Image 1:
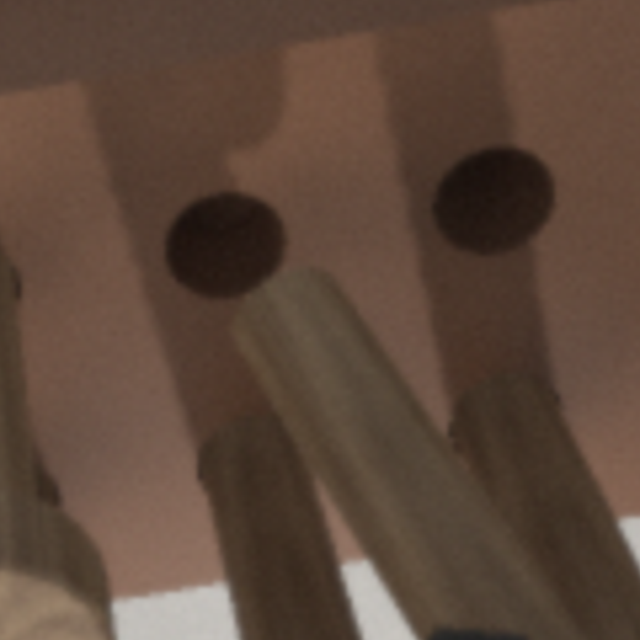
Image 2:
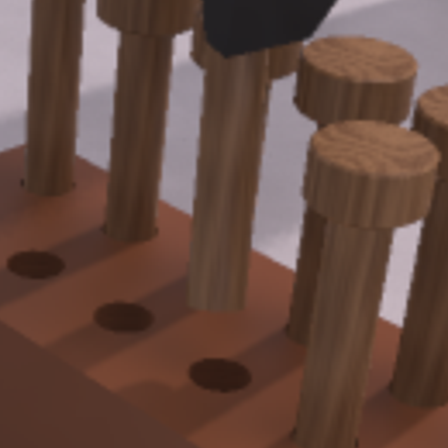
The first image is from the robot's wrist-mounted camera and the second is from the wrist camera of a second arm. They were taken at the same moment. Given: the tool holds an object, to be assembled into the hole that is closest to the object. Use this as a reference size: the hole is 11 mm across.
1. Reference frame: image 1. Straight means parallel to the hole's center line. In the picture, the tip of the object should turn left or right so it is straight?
right
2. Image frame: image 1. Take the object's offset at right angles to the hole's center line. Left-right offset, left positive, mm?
-3.4 mm
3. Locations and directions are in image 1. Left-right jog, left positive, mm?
3.4 mm
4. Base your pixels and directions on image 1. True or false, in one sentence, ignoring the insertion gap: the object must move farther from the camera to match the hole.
False, it must not move farther from the camera.
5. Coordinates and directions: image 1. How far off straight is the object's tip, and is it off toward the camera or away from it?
15°, toward the camera
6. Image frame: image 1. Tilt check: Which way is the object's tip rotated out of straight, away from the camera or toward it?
The tip is rotated 15° toward the camera.
